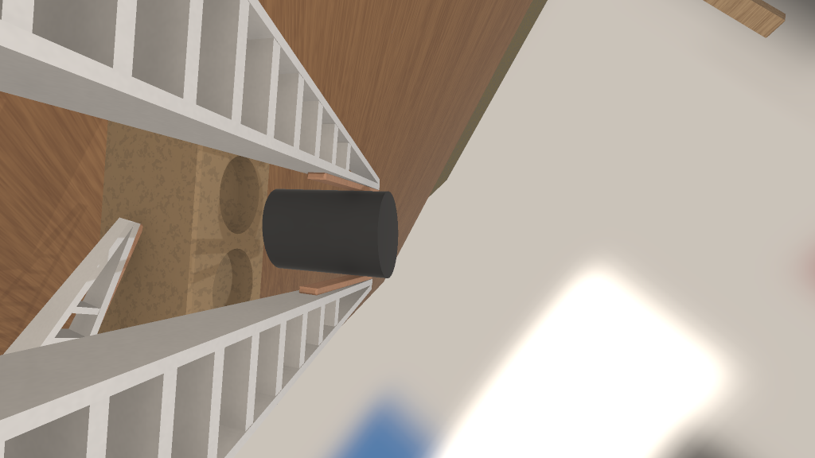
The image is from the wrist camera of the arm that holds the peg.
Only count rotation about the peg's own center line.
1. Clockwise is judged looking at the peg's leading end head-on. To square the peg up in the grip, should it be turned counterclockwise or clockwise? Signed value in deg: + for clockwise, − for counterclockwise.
-14

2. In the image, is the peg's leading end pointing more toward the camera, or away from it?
away

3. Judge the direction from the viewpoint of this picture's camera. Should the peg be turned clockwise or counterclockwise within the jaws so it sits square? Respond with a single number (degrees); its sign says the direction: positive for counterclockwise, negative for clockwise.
-14

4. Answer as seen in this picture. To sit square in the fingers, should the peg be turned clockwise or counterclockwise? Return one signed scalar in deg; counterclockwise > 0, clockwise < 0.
-14

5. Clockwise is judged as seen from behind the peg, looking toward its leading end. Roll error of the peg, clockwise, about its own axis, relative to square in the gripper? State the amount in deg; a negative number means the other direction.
-14
